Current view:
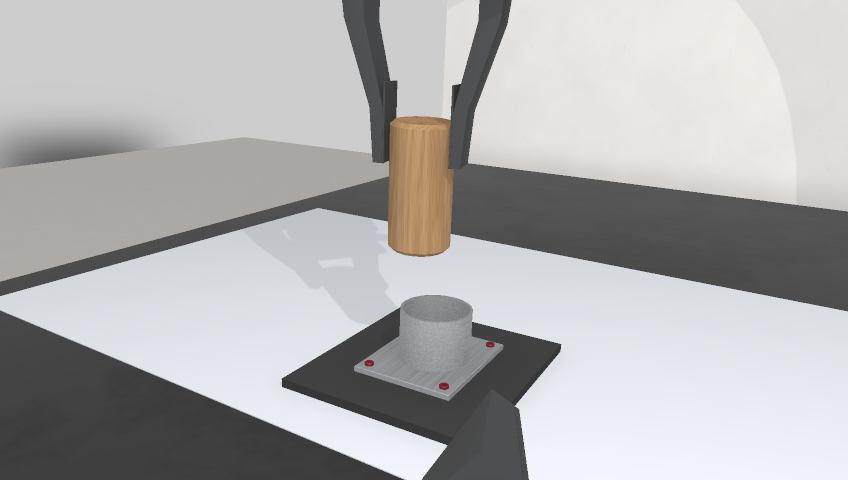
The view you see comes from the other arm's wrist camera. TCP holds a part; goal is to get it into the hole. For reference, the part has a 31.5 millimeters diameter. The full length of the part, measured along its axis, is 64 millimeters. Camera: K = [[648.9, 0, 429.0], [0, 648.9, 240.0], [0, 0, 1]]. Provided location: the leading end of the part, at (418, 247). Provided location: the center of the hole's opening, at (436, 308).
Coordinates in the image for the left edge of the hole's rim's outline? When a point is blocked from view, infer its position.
(402, 306)

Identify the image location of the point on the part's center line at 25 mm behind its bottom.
(420, 199)

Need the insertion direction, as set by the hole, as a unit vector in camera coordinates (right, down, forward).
[-0.04, 0.96, 0.28]

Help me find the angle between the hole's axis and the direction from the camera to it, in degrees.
68

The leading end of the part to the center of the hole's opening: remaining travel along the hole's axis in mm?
31 mm

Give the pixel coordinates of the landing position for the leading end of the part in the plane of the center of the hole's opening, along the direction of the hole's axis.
(416, 303)

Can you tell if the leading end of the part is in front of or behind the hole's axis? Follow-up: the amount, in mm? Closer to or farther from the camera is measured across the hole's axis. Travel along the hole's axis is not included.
5 mm behind

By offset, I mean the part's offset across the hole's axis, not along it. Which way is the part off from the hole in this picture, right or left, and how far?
Left, 10 mm

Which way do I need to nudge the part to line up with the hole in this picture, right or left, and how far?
Right, 10 mm

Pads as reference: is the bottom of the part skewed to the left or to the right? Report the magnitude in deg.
1 degree left

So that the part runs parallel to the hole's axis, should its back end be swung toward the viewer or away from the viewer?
Away
